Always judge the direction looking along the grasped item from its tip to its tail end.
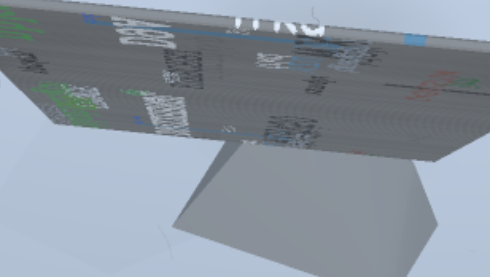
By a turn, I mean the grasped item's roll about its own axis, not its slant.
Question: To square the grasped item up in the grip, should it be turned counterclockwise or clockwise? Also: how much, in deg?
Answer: 5.2 degrees clockwise
